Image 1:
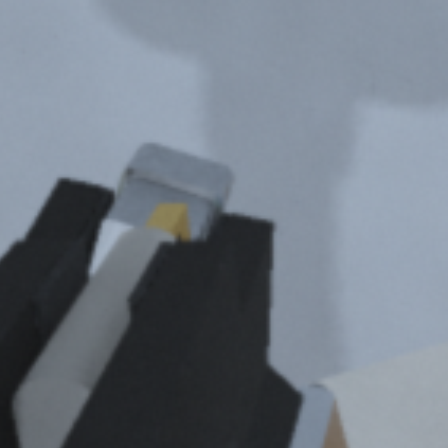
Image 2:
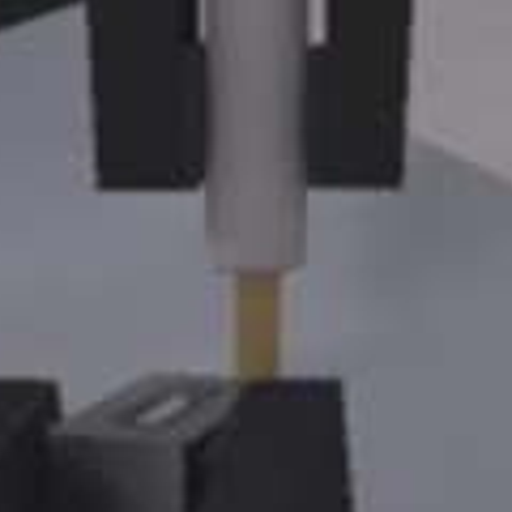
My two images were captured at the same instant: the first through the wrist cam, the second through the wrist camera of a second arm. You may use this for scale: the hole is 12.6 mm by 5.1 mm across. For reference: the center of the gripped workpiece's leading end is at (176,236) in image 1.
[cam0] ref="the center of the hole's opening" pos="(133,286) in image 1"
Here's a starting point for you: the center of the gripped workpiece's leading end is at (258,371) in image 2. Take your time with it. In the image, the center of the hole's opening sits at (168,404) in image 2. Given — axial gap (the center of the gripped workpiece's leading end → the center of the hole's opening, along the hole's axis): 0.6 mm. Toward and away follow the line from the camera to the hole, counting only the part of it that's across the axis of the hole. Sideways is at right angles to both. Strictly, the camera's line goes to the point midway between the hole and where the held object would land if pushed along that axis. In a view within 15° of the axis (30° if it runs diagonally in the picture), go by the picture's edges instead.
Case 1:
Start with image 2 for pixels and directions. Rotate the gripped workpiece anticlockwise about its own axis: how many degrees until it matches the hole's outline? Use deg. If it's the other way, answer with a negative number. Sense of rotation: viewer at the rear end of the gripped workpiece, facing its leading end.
-21
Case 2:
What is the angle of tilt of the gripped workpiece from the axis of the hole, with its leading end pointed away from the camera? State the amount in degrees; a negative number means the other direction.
-3
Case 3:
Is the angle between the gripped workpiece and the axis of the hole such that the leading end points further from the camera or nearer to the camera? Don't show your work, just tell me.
nearer
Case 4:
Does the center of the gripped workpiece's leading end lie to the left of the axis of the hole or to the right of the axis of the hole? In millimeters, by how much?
right, 9.0 mm
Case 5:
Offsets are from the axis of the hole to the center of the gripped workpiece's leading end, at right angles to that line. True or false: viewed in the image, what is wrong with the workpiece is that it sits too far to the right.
True
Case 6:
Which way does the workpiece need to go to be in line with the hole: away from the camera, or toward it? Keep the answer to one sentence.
It needs to go toward the camera.
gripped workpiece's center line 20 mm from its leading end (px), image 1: (136,308)
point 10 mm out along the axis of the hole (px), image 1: (114,324)
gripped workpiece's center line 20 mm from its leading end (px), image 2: (258,188)
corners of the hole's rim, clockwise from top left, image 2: (113,421), (174,386), (219,389), (162,425)
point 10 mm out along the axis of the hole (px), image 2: (168,308)
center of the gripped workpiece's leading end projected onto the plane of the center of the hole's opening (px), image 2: (258,376)
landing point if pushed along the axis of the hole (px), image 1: (177,234)
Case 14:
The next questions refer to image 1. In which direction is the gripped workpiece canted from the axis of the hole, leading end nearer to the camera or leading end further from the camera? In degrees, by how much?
further, 2°
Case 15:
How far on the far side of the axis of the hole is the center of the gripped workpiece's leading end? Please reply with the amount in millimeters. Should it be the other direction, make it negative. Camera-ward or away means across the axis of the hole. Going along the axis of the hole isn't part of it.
-12.5
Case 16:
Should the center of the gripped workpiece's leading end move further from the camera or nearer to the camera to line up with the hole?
further
